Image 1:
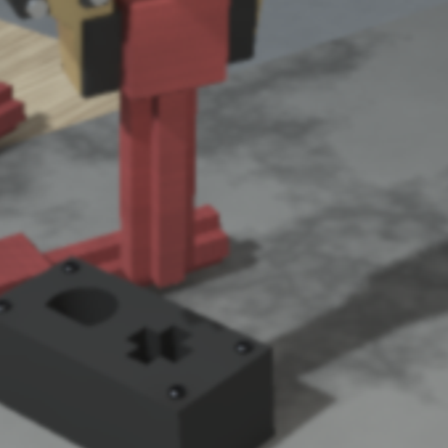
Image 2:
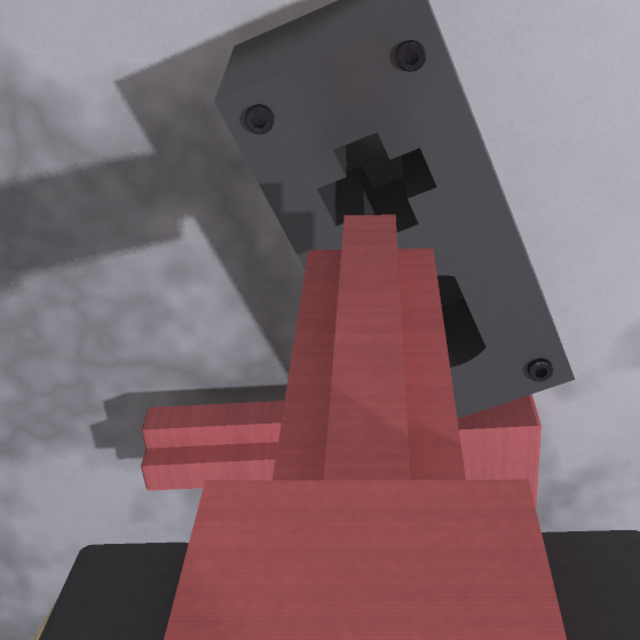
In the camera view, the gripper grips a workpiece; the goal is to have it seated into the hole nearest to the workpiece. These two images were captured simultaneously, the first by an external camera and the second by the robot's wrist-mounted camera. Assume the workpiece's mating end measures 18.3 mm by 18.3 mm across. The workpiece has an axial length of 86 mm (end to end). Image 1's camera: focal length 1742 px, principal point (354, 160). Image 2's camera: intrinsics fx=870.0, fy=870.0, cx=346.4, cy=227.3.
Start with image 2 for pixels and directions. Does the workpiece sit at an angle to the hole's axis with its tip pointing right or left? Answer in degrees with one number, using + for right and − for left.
2
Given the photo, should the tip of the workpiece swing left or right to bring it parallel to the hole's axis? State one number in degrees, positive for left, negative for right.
2
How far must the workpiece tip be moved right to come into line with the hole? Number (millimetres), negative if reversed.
2
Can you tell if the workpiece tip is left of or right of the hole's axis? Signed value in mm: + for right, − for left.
-2
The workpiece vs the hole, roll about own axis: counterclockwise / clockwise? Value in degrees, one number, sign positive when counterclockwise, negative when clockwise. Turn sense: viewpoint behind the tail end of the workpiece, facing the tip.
-22
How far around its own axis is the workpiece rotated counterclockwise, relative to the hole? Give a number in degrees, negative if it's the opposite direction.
-22
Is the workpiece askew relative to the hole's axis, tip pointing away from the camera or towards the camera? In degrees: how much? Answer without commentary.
Away, 4 deg
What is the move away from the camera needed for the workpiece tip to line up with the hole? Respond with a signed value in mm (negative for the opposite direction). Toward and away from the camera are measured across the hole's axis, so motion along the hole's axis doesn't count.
-2
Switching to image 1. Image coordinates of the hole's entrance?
(159, 344)
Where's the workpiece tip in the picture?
(157, 267)
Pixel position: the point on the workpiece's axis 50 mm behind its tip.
(158, 105)
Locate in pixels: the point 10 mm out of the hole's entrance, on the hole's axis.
(157, 314)
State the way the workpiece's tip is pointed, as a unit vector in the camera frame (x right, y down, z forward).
[-0.06, 0.86, 0.51]
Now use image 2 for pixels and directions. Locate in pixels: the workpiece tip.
(371, 270)
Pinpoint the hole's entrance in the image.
(376, 188)
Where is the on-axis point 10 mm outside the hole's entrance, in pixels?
(379, 215)
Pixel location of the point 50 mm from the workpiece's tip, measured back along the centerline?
(369, 508)
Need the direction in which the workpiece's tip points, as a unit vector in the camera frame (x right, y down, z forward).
[0.03, -0.42, 0.91]
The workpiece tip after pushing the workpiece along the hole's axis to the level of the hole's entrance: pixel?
(367, 200)
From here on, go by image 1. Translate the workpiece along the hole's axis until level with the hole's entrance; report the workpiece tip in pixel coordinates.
(162, 338)
